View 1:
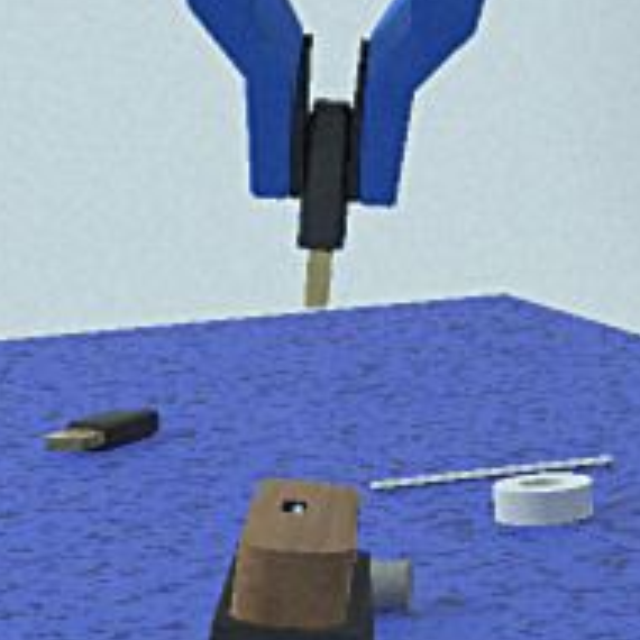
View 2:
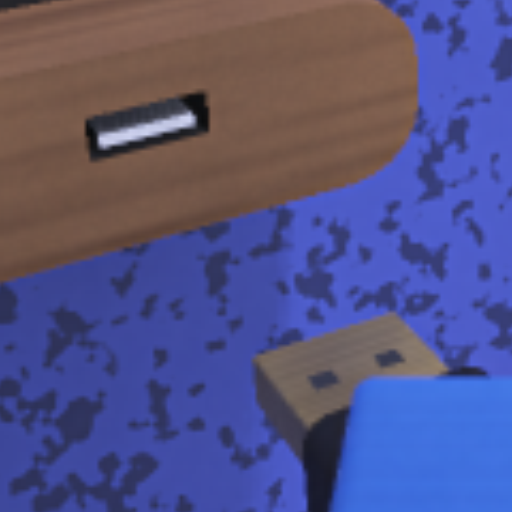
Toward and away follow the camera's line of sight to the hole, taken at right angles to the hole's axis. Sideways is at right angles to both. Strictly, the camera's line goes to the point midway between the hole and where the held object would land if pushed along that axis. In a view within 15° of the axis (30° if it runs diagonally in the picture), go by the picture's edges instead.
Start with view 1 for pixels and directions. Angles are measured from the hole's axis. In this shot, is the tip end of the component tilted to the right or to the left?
It's tilted to the right.
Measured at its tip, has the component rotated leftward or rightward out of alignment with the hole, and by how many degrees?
Rightward, 2°
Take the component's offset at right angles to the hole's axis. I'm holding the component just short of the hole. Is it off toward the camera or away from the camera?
It's off toward the camera.
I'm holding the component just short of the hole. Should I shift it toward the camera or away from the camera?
I should shift it away from the camera.
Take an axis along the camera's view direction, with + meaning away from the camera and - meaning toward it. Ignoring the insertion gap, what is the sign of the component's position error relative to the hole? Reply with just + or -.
-
